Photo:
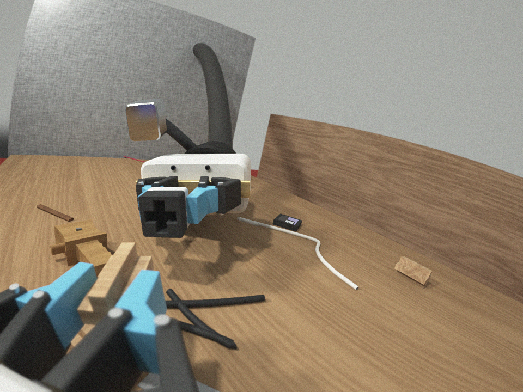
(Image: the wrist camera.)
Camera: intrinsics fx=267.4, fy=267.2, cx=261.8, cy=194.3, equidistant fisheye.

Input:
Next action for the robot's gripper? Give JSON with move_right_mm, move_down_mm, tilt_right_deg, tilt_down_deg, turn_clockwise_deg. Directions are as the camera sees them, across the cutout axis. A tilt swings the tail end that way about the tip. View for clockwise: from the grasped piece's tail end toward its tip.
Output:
{"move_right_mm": -0.3, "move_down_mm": -5.4, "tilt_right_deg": -6, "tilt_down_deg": -1, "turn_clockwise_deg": 0}
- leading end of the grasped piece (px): [132, 262]
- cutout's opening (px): [160, 217]
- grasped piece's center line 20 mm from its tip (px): [120, 284]
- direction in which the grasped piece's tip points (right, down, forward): [-0.16, -0.29, 0.95]
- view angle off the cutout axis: 28°
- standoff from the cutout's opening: 51 mm
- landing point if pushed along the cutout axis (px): [161, 224]
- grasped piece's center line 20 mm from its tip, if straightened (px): [116, 283]
